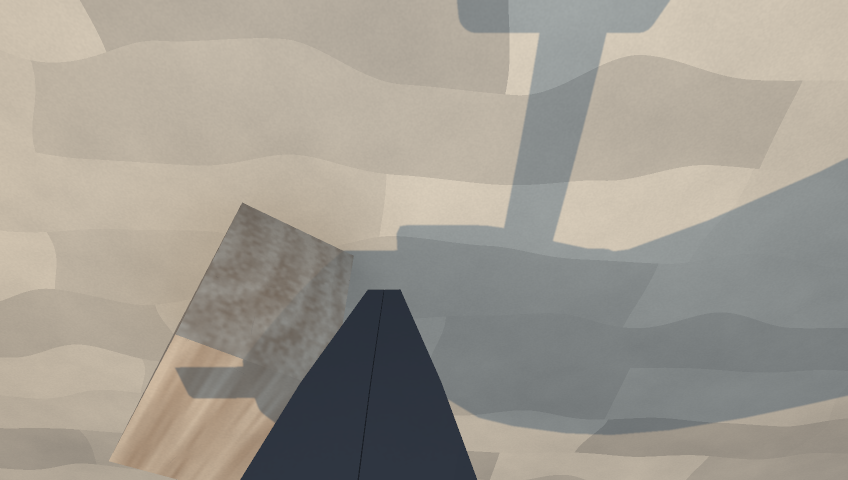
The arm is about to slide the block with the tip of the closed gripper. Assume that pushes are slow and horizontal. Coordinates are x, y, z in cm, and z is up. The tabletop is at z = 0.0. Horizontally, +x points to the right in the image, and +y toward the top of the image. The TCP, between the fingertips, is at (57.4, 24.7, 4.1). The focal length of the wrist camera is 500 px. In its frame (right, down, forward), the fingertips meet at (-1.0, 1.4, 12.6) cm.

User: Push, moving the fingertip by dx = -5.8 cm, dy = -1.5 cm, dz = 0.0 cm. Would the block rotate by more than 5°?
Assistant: Yes.

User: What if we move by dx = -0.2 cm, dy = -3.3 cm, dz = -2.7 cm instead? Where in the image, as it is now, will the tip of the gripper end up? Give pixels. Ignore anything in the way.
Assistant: (388, 308)

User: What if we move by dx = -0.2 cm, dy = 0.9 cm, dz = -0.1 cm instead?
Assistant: (374, 267)
